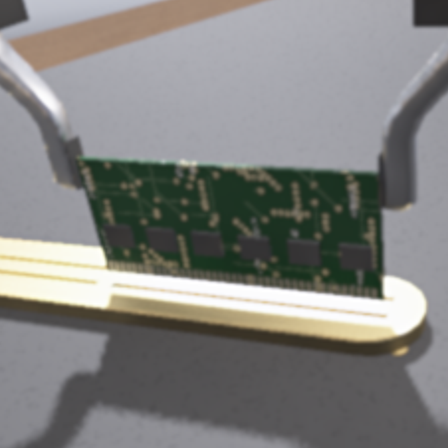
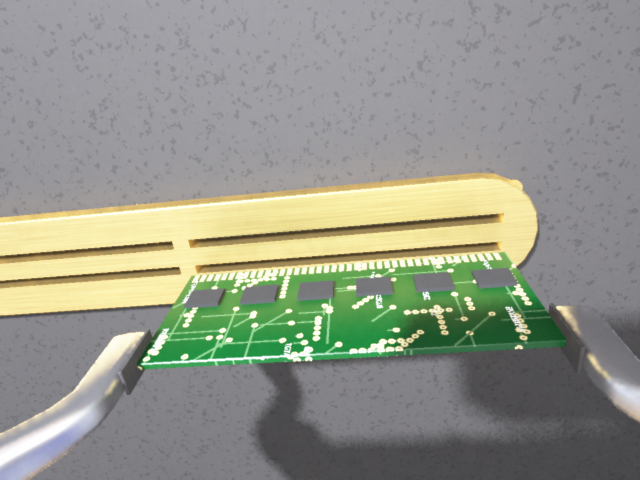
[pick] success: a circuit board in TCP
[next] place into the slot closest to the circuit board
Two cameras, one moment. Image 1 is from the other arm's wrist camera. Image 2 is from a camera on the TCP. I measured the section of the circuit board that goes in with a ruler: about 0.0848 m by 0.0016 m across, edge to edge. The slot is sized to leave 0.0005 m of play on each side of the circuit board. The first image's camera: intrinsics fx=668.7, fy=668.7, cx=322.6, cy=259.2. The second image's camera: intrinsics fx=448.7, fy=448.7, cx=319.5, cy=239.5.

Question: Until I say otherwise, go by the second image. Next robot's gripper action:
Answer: It's lined up and straight, so guide it straight in.
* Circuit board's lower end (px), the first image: (237, 285)
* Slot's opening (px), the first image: (240, 299)
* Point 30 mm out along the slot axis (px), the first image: (224, 204)
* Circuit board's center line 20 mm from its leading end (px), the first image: (227, 221)
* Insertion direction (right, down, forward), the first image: [0.08, 0.86, 0.50]
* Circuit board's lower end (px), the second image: (343, 266)
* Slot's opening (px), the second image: (343, 258)
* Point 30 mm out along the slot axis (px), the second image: (341, 321)
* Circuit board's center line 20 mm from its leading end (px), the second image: (342, 308)
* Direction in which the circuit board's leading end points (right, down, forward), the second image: [0.06, -0.43, 0.90]
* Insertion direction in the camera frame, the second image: [0.06, -0.43, 0.90]
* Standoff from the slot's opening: 5 mm
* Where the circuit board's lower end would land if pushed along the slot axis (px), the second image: (343, 258)
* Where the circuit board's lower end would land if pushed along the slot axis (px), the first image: (240, 299)
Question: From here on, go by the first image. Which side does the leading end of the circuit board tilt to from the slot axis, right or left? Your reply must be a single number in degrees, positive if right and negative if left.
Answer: 0
